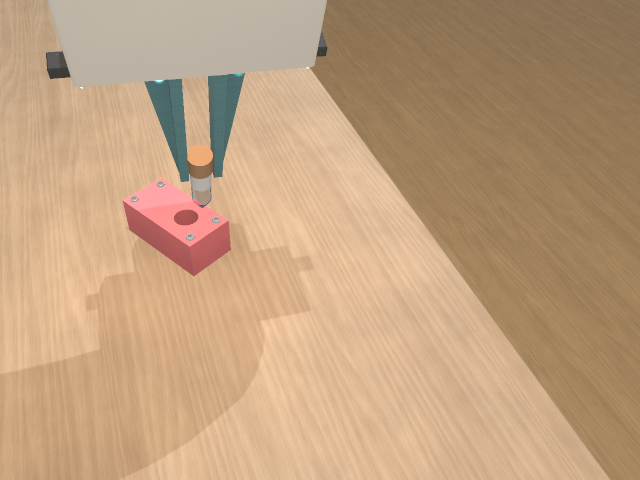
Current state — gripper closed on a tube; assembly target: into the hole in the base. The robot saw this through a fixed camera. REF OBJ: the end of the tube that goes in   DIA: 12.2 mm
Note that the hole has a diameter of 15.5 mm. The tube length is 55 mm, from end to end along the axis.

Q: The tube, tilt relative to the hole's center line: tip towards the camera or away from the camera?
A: away
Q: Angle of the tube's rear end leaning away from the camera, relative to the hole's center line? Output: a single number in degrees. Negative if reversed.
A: -19
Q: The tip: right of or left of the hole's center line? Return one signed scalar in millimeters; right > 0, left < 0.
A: 11.0
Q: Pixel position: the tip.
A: [202, 205]
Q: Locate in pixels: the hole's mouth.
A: [186, 217]
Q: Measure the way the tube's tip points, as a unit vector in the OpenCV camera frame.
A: [-0.15, 0.48, 0.87]
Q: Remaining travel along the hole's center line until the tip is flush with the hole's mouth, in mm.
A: 6.4 mm
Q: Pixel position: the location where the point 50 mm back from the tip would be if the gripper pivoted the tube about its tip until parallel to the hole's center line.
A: [194, 140]
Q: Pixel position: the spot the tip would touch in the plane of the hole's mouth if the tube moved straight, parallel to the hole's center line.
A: [203, 213]
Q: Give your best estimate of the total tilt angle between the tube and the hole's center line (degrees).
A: 19 deg
